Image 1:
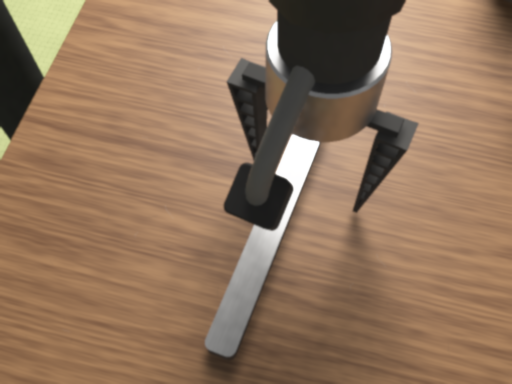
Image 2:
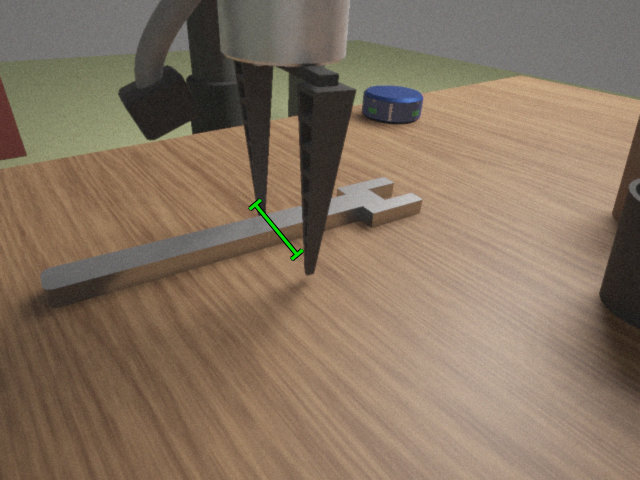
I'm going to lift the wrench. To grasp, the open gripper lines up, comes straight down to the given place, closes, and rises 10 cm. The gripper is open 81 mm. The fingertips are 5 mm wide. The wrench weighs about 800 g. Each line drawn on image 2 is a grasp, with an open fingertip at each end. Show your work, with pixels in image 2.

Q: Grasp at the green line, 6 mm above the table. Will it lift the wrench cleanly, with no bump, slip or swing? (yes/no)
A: Open fingertips: [255, 204] and [297, 254]
Way in: clear.
The fingers overlap it by 8 mm from their tips.
Width at the pads: 23 mm
Once gripped, the pads press on it about 5° from head-on.
Weight: about 800 g
Center of mass: [276, 228], 1 mm horizontally from the middle of where it's gripped
The pads can hold that.
Answer: yes
